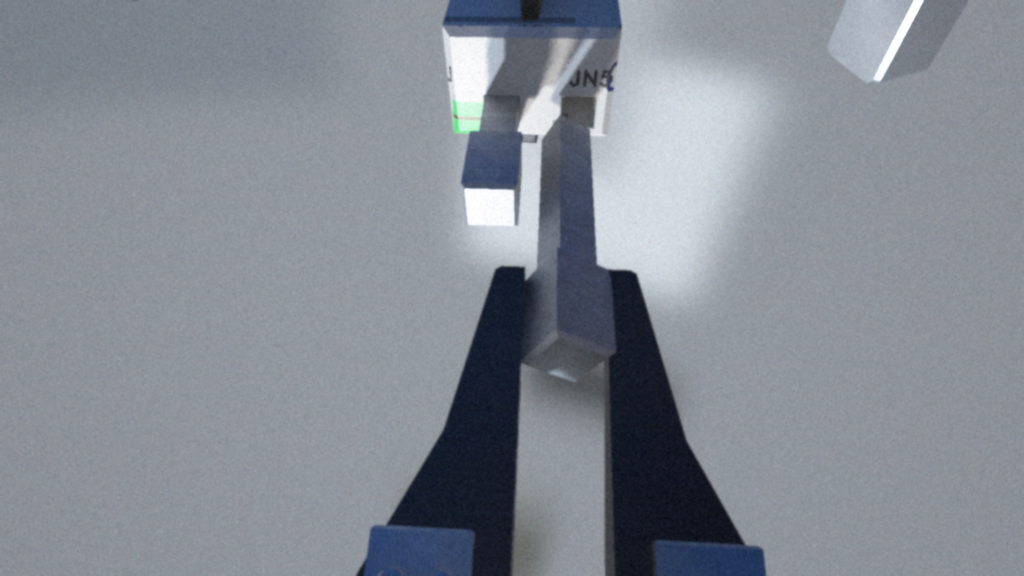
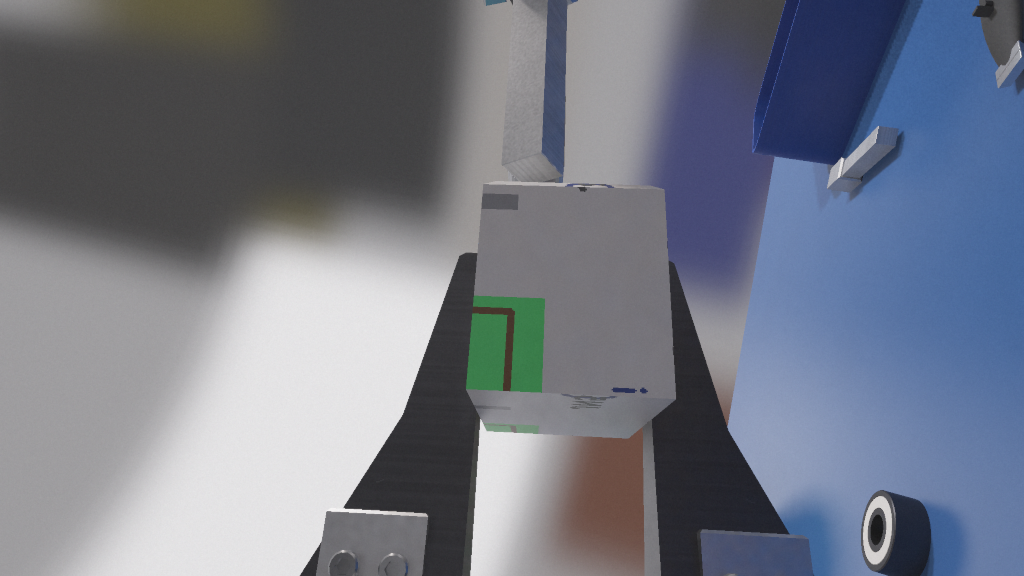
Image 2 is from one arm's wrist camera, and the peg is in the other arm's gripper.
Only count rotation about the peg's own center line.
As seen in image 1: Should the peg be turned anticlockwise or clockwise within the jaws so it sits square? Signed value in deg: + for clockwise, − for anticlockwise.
-30
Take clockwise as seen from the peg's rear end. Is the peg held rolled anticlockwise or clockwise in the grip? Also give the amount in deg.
clockwise, 30°
